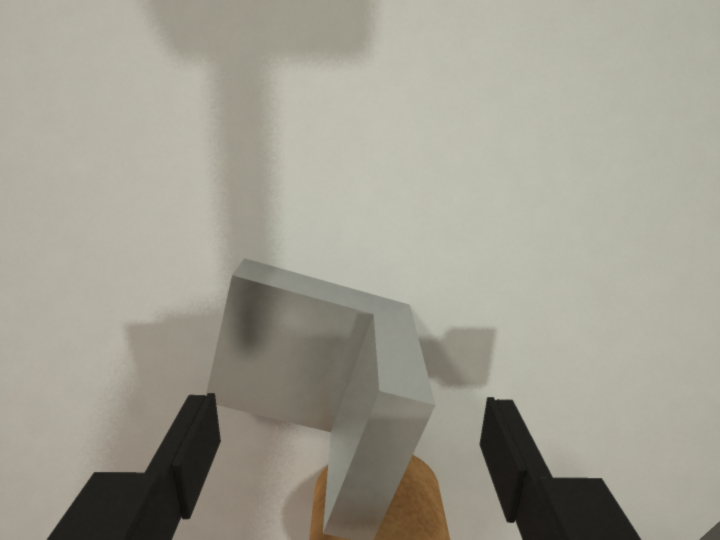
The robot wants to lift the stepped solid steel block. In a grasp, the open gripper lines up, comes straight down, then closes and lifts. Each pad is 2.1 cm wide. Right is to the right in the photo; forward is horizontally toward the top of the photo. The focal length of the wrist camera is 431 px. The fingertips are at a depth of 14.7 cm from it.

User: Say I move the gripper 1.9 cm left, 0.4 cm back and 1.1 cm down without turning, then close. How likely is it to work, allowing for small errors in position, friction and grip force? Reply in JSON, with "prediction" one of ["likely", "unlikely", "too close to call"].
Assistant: {"prediction": "likely"}

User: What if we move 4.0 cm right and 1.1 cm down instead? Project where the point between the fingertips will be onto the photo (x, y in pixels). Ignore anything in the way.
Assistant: (461, 398)

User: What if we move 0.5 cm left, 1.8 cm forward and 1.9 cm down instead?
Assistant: (337, 344)

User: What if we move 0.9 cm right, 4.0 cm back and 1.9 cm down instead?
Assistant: (374, 465)

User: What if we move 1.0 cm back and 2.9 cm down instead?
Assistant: (352, 389)

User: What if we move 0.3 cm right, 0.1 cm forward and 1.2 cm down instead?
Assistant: (360, 395)

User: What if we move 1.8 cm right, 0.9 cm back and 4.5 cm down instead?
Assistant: (392, 364)

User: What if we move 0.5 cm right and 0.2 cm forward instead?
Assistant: (364, 414)
